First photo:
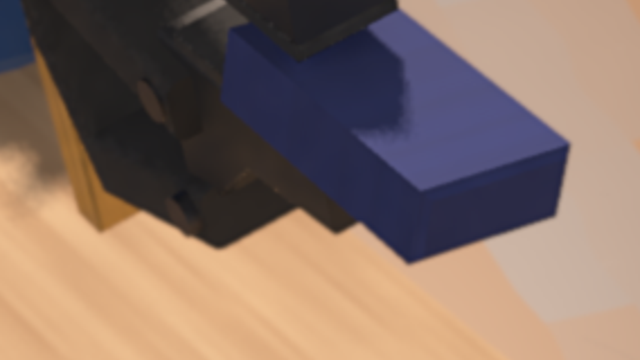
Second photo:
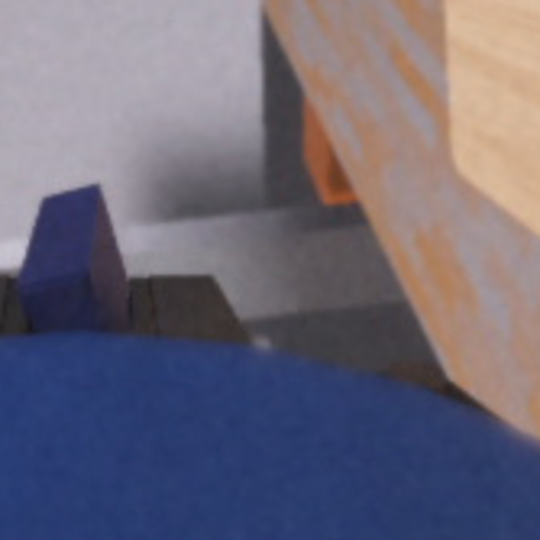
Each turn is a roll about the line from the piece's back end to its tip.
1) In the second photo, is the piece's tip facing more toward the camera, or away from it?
Away

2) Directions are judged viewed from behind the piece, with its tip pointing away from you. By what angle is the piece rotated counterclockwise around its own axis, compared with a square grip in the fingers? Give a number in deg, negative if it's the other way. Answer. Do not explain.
16.1

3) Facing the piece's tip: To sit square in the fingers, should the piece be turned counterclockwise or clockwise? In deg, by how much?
16.1 degrees counterclockwise
